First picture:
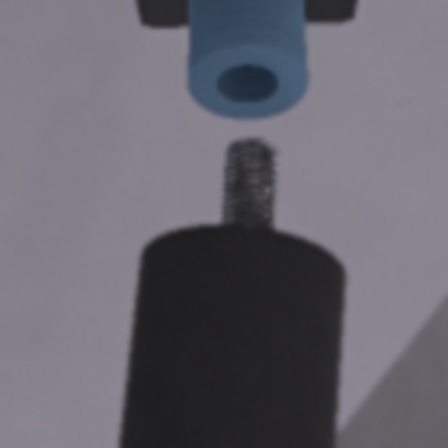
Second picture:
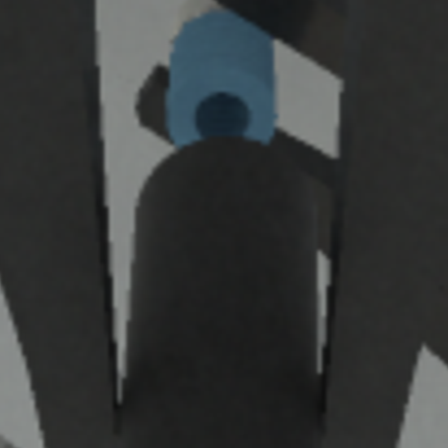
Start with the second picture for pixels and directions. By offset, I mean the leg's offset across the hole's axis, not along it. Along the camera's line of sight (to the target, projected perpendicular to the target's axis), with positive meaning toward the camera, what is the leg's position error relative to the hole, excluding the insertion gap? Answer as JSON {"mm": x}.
{"mm": -1.0}
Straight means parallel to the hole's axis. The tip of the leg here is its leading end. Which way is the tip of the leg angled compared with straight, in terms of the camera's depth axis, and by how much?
Away from the camera, 7°
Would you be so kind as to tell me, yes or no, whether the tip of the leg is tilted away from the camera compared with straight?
Yes
